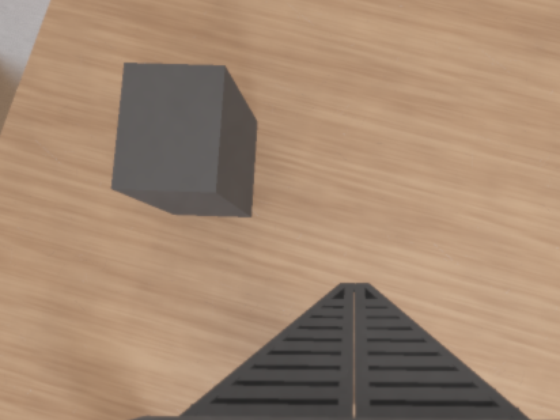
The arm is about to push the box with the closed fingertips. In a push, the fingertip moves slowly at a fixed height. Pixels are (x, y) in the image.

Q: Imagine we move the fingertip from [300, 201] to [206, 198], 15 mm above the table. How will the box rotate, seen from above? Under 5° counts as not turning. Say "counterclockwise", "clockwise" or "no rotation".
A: clockwise
